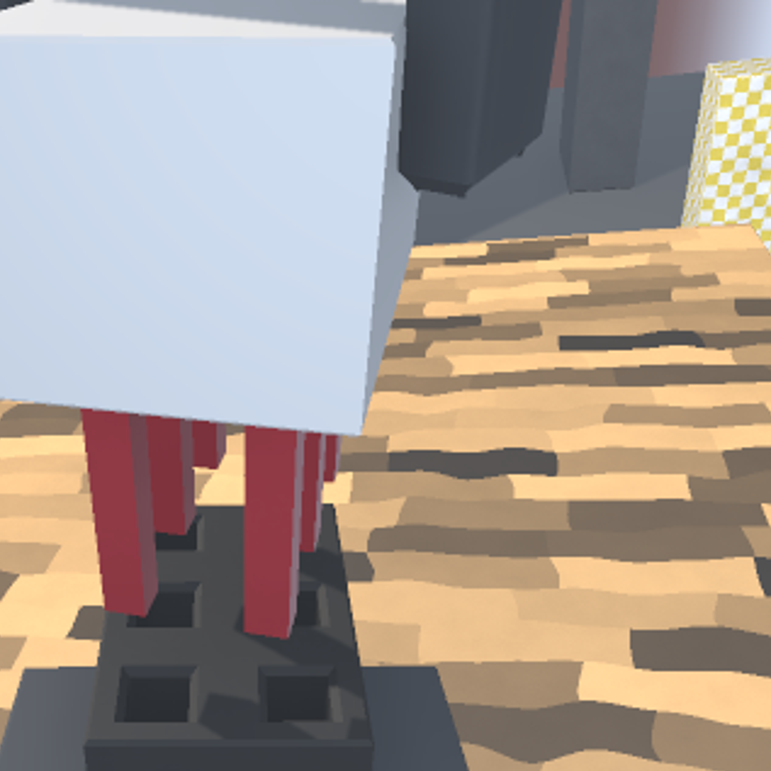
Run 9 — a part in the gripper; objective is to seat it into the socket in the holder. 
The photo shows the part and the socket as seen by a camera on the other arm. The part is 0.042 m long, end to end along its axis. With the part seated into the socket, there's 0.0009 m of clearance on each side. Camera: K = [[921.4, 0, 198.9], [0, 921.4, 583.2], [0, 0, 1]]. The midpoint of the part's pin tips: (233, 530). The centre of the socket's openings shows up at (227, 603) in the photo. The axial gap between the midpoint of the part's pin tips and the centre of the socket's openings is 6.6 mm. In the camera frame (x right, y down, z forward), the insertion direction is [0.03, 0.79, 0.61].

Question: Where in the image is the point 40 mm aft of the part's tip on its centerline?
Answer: (230, 35)
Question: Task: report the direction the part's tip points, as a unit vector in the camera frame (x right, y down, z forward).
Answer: [0.03, 0.79, 0.62]
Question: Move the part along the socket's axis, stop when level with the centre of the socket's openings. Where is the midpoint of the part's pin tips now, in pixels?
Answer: (234, 586)
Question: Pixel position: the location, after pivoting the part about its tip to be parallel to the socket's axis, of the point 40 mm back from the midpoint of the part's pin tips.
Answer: (231, 34)
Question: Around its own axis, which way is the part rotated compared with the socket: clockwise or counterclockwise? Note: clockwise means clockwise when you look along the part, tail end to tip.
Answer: Clockwise
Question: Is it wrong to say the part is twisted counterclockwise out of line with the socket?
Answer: Yes
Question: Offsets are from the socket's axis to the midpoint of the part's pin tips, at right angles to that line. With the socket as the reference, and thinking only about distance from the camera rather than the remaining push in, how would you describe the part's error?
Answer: Further from the camera than the target
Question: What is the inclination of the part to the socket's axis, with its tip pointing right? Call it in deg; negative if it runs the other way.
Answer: 0
